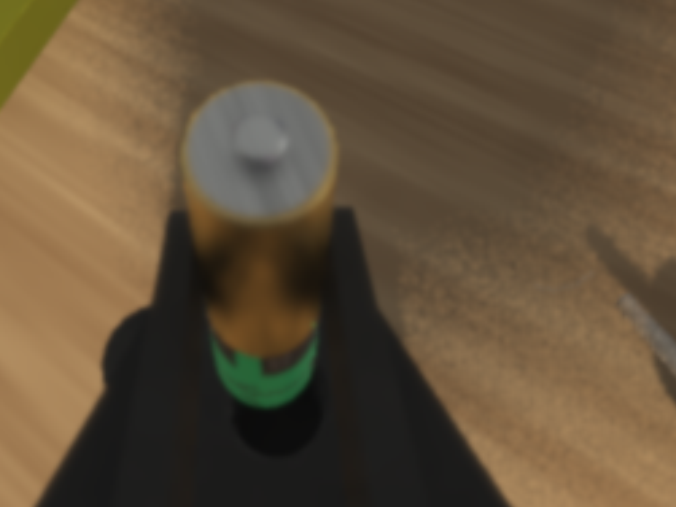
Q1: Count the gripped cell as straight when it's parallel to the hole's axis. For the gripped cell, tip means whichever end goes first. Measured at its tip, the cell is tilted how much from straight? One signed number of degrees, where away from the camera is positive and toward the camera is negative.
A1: +3°

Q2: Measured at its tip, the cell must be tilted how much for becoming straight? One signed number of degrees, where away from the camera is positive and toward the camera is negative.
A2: -3°

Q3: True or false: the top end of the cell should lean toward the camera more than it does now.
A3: False

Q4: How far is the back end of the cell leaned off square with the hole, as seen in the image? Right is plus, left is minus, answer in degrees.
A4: 3°
